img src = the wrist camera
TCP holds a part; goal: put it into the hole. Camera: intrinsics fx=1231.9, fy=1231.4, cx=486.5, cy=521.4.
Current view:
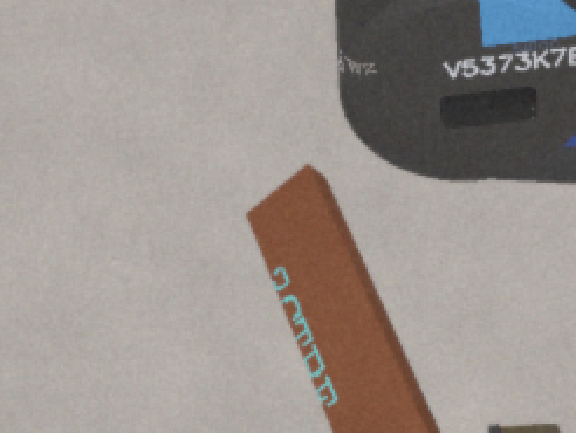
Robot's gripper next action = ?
Tilt the part's rear end 17° to the left, pivoting on its tip. Roll it 27° clockwise, as seen from its rear end. Move the part 27 mm to the right and 6 mm toward the viewer. Then push it straight in.
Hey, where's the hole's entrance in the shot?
(488, 108)
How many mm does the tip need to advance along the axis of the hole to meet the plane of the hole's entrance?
7 mm
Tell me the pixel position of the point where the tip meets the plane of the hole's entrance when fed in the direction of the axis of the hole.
(285, 154)
